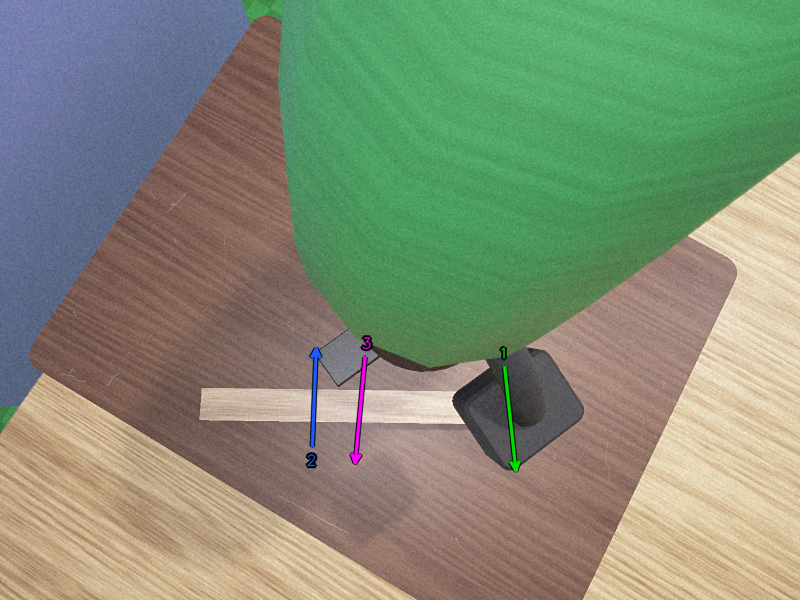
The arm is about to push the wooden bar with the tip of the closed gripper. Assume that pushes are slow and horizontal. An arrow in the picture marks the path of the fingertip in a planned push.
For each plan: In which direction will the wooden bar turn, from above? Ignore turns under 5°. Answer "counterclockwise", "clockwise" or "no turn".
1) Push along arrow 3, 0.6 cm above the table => counterclockwise
